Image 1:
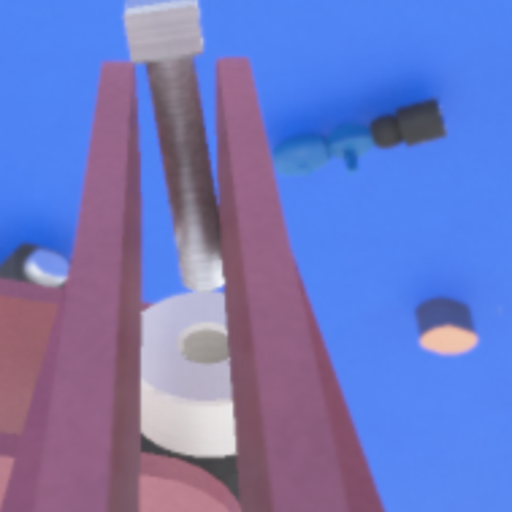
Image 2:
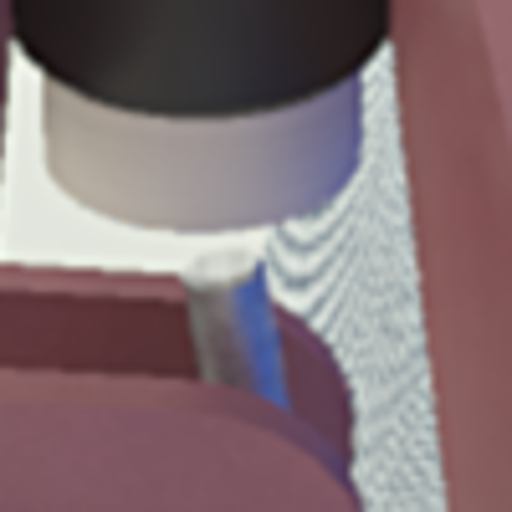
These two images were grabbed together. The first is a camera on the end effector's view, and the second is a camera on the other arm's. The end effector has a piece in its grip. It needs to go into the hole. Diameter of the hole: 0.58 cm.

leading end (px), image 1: (205, 281)
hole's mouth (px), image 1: (207, 342)
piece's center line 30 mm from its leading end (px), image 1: (163, 18)
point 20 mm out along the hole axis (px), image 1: (203, 189)
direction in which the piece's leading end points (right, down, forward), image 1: [0.16, 0.94, 0.30]
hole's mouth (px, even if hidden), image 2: (202, 155)
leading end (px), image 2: (223, 263)
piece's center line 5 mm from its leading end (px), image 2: (236, 339)
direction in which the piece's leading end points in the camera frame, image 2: [-0.17, -0.96, -0.20]
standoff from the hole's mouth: 7.4 mm
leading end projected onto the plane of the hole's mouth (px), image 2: (222, 154)
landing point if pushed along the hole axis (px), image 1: (206, 335)
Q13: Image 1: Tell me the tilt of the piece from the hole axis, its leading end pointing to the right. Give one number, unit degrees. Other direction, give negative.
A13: 7
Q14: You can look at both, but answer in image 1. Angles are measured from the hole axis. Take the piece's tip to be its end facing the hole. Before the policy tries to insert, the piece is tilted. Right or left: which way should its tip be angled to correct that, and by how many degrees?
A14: Left, 7 degrees
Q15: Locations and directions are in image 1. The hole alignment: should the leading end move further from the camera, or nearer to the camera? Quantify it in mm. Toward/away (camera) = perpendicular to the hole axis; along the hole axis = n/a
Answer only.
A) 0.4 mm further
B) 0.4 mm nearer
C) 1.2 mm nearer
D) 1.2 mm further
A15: C
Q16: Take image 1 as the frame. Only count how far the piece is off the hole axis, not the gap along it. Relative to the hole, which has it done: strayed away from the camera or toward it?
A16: away
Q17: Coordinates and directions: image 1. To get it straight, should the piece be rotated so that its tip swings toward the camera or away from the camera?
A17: Away from the camera
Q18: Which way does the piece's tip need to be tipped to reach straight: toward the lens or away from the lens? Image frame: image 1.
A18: Away from the lens, by 9°.
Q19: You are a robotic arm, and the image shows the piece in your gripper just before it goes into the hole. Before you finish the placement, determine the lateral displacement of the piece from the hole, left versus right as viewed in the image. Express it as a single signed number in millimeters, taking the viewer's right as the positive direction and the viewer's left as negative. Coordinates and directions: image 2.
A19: +1.2 mm
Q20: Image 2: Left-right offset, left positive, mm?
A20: -1.2 mm
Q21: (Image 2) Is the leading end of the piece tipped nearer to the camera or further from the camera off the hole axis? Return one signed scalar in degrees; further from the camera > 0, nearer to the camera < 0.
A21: 7
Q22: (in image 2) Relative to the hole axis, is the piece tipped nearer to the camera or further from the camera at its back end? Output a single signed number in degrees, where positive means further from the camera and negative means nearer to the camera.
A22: -7
